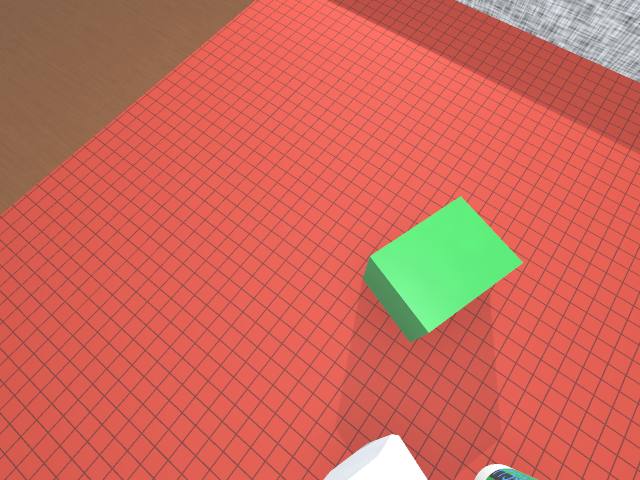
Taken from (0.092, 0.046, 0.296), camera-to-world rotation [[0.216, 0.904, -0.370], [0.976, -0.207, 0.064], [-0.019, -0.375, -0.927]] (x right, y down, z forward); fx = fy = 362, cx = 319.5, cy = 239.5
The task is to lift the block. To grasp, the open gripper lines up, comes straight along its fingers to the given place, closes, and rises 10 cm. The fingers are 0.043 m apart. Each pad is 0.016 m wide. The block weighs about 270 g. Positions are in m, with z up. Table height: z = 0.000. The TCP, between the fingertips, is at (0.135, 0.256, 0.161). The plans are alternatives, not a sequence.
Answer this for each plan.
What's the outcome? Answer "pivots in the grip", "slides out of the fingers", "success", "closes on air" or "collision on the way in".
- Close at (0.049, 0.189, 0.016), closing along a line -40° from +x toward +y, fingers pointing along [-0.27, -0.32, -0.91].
slides out of the fingers
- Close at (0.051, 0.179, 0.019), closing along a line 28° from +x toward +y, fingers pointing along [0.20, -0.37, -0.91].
collision on the way in
